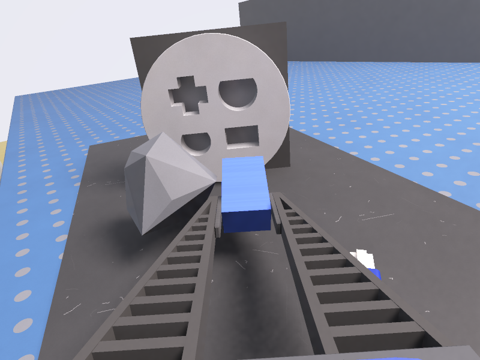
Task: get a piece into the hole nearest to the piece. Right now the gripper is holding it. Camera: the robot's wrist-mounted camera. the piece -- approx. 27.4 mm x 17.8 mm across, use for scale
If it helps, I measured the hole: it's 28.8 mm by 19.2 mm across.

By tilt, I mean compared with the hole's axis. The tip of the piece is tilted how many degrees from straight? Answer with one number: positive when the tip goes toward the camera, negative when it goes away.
+15°
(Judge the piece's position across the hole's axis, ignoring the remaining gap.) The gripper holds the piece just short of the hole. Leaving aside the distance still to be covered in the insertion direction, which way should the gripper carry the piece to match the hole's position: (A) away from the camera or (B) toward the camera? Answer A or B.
B
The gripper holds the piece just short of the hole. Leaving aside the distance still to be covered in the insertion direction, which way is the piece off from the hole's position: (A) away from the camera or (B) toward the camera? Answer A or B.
A
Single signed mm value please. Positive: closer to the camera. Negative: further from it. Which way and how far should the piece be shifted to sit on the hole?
2.3
